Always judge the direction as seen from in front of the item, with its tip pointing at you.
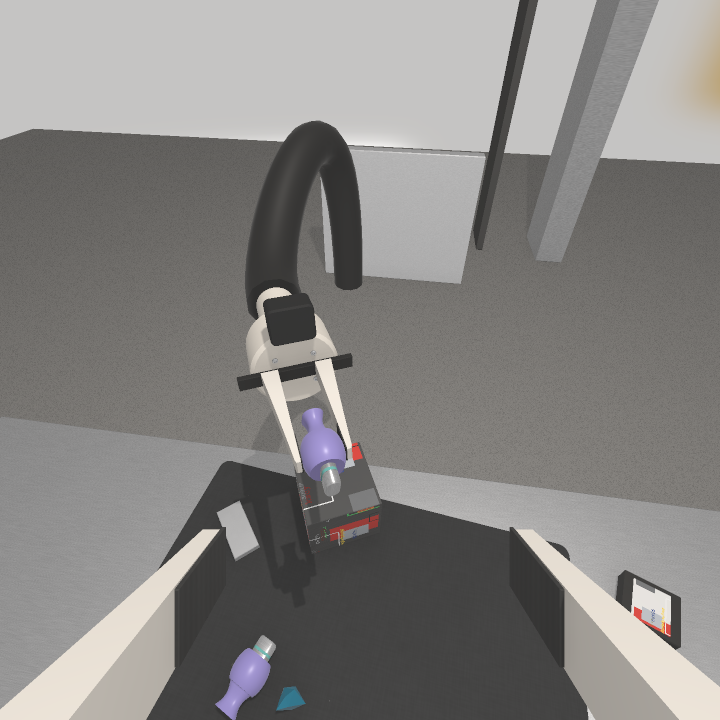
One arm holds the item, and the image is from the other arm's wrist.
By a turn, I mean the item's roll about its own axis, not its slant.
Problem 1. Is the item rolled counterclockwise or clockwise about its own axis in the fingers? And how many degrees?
Clockwise, 7°
